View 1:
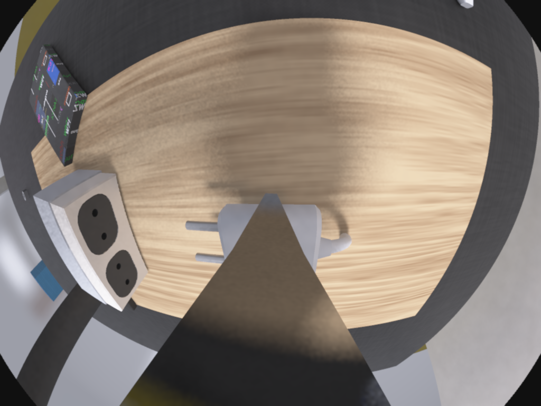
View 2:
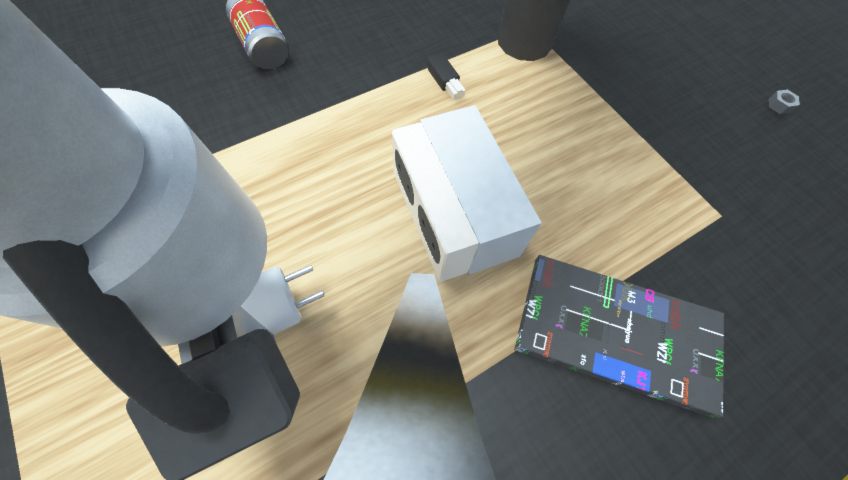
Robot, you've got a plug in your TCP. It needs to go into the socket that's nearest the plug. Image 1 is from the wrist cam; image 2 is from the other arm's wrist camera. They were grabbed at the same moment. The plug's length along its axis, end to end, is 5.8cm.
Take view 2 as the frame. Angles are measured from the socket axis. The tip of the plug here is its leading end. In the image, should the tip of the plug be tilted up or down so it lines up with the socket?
down
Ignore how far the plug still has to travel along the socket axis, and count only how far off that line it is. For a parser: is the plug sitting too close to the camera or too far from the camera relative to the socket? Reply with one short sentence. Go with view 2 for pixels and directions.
It is too close to the camera.
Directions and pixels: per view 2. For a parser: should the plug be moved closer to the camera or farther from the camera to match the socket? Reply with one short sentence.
It should be moved farther from the camera.
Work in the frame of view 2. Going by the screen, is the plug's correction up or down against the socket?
The correction is up on the screen.
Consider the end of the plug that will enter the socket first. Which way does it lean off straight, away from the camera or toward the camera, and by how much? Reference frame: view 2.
Away from the camera, 2°
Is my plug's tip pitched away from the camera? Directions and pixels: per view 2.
Yes.
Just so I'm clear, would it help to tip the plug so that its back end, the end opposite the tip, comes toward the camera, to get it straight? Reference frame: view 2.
No
